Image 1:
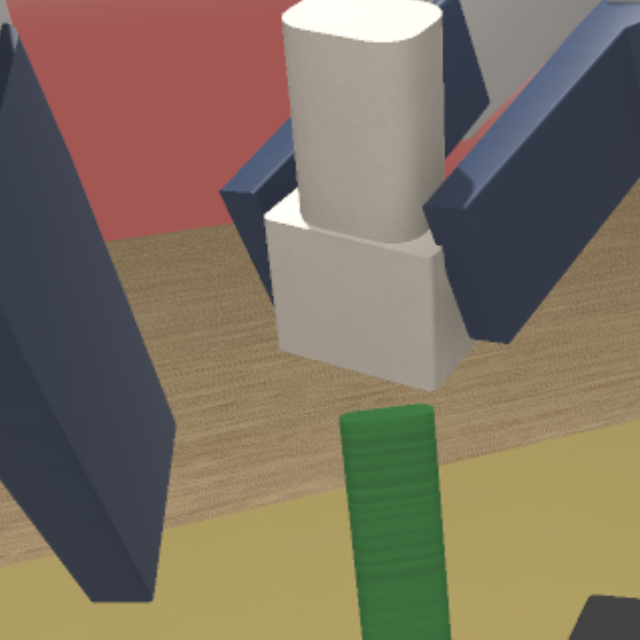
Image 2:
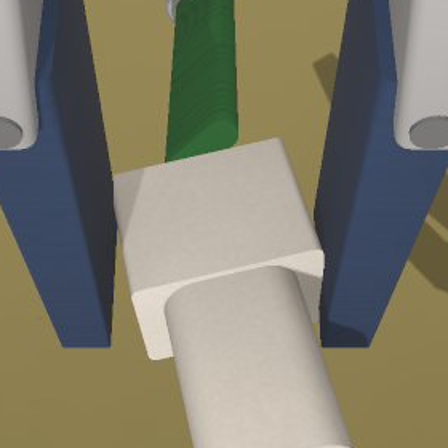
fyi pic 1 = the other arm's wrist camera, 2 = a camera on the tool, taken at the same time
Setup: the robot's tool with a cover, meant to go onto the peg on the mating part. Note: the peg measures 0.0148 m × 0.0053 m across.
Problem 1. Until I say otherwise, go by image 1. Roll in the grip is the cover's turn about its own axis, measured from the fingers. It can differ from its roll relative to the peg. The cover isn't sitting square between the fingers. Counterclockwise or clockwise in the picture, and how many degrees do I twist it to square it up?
Clockwise, 6°
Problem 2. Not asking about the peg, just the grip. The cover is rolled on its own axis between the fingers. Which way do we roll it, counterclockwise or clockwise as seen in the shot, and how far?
Clockwise, 6°
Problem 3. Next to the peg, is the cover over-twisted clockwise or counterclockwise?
clockwise
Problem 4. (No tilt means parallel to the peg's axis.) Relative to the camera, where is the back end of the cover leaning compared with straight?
Toward the camera
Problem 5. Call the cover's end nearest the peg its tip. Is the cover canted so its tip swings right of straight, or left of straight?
Left
